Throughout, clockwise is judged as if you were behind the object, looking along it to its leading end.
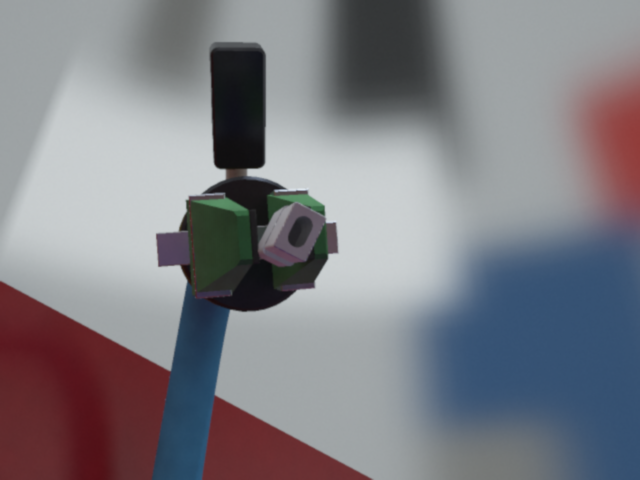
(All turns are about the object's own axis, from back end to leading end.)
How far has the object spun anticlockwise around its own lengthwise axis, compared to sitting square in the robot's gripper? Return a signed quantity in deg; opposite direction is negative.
+31
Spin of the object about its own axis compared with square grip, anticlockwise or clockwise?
Anticlockwise
